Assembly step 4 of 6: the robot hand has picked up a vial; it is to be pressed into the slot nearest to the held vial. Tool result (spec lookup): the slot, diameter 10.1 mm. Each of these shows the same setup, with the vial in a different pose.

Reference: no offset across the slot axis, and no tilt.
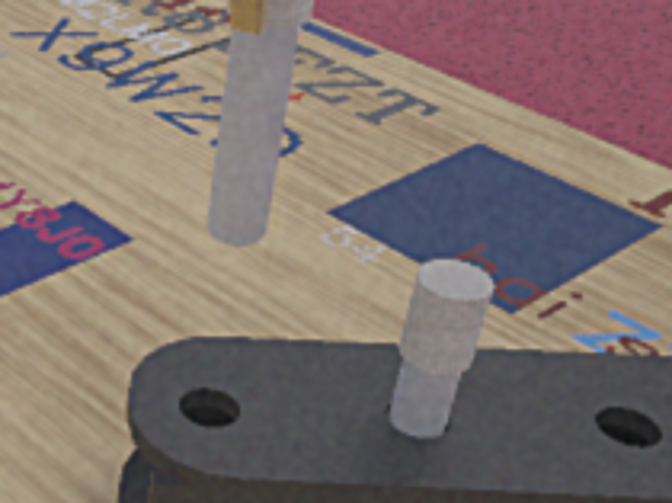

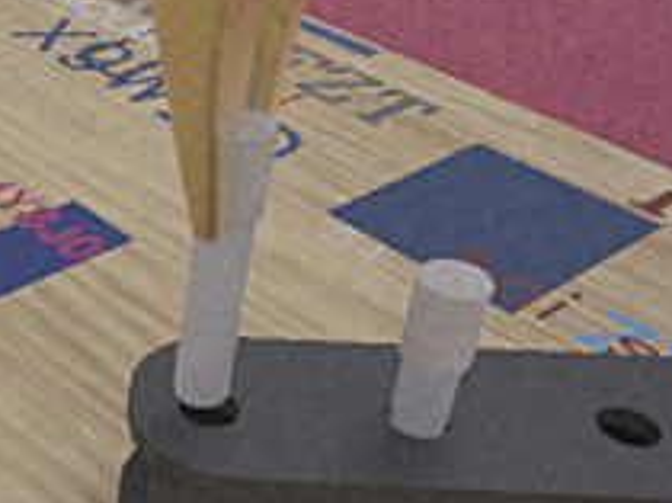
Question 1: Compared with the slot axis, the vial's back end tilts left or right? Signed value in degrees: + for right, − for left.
0
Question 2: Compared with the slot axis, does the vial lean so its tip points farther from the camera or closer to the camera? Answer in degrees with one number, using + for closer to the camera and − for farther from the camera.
0
